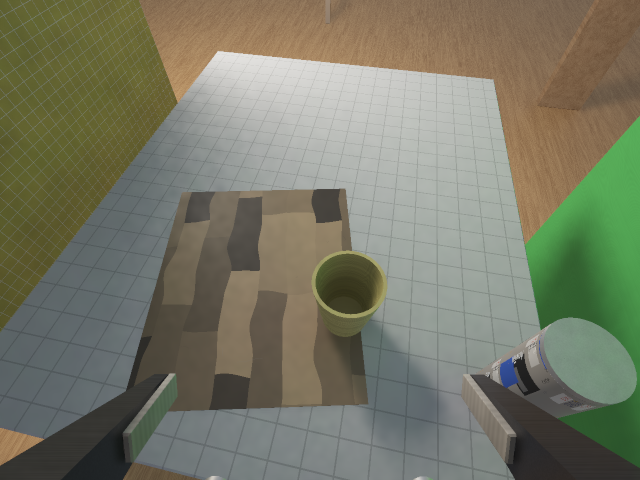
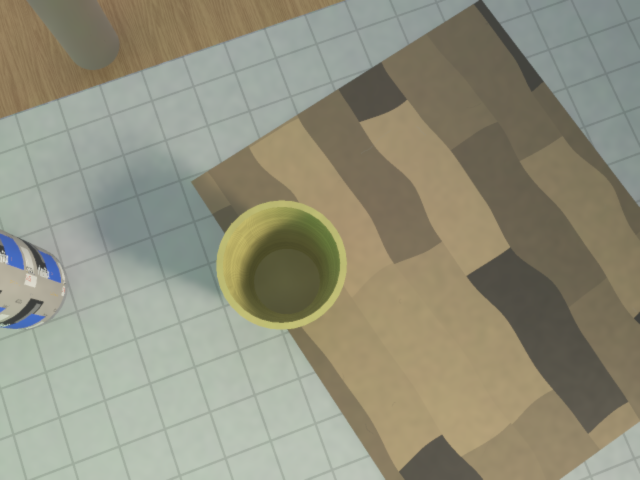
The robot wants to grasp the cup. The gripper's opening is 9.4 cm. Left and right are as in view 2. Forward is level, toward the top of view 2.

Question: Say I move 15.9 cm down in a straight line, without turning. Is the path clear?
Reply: Yes
